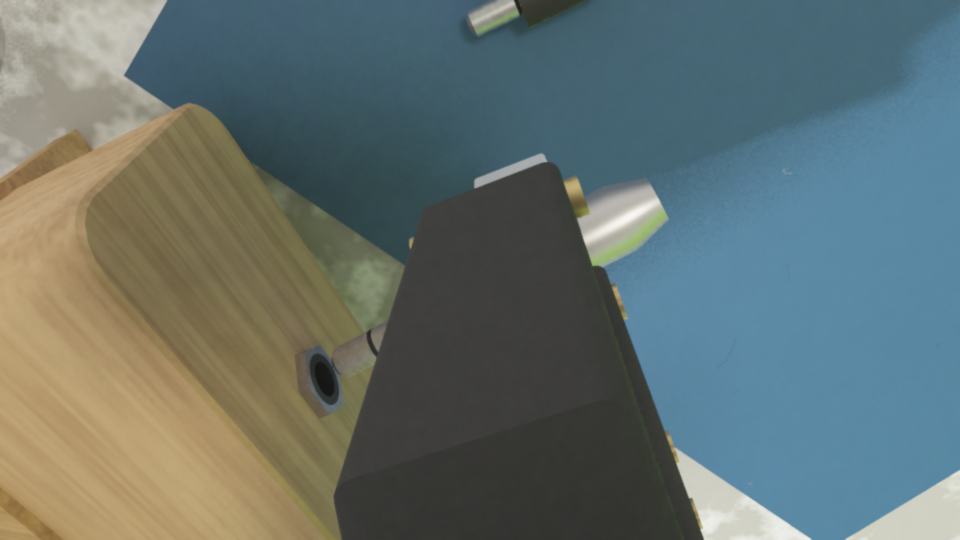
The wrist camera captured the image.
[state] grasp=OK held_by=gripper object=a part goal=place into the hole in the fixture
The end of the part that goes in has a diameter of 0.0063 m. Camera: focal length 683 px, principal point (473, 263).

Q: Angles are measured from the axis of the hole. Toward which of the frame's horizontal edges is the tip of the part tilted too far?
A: Toward the bottom edge
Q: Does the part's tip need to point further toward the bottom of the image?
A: No
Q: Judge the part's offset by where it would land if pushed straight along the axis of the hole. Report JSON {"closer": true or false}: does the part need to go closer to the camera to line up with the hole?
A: {"closer": true}
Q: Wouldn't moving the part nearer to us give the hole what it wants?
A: Yes
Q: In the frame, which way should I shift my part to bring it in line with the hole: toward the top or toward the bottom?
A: bottom
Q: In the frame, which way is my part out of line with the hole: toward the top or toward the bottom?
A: top
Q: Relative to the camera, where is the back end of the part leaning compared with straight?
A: Toward the camera
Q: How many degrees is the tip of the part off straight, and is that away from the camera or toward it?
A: 3.5°, away from the camera
